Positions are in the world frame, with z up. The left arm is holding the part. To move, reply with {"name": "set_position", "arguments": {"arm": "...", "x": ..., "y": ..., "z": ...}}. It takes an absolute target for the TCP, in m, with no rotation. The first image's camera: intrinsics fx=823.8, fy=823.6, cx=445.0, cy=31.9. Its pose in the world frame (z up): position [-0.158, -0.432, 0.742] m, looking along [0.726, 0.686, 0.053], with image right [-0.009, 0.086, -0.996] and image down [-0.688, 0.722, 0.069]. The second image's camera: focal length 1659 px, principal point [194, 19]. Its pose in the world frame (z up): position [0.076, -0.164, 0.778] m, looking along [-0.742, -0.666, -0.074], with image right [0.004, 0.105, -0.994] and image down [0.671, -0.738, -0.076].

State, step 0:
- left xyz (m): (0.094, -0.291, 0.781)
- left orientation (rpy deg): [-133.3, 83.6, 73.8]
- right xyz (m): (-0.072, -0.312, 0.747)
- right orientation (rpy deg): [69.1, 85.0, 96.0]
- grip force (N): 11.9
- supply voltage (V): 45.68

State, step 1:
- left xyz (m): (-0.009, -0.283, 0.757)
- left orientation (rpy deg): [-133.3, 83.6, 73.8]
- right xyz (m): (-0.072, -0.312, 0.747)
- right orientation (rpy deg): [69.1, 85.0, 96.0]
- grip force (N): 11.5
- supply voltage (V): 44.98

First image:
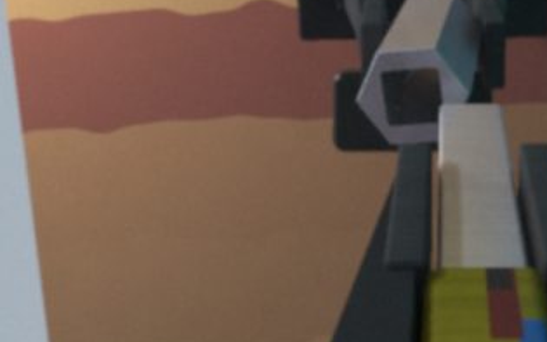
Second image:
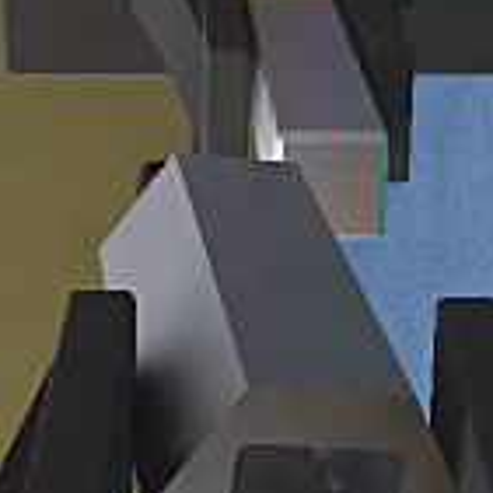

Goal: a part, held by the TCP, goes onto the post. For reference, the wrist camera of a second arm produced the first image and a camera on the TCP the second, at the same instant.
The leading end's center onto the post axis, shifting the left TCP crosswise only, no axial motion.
{"name": "set_position", "arguments": {"arm": "left", "x": -0.011, "y": -0.279, "z": 0.745}}
